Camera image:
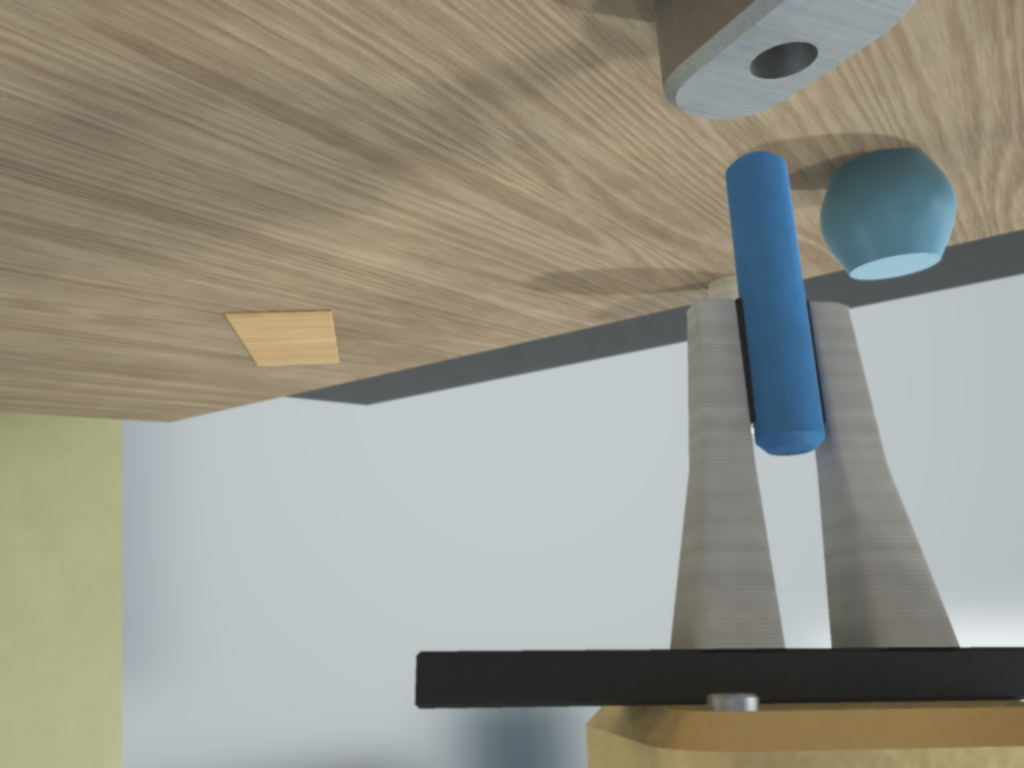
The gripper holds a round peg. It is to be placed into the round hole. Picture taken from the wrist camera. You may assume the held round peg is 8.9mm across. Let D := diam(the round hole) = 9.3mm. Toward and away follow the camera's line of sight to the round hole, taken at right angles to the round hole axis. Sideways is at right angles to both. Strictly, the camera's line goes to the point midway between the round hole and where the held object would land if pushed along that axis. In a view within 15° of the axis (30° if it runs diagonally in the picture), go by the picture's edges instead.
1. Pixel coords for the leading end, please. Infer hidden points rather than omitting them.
x=754, y=163

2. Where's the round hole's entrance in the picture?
x=783, y=61

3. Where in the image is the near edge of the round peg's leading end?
x=752, y=151

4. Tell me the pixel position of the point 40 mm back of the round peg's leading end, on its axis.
x=786, y=418

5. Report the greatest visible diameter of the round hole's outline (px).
71 px

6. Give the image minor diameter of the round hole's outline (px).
33 px

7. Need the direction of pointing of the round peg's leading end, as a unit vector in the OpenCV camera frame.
[-0.01, -0.94, 0.33]

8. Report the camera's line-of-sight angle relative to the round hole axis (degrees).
62 degrees

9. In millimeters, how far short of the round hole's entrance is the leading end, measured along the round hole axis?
10.9 mm

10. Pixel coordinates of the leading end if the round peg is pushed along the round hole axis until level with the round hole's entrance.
x=745, y=95

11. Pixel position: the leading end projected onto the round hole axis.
x=793, y=133

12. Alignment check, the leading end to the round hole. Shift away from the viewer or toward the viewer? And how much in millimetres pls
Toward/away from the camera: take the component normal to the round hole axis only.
Toward, 7.3 mm

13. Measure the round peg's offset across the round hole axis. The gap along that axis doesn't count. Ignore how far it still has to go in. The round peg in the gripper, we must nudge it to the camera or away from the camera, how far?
To the camera, 7.3 mm.

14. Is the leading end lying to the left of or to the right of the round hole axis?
Left

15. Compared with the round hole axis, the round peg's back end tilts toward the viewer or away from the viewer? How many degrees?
Toward, 11 degrees

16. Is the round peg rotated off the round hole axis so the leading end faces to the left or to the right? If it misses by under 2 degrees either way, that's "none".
none
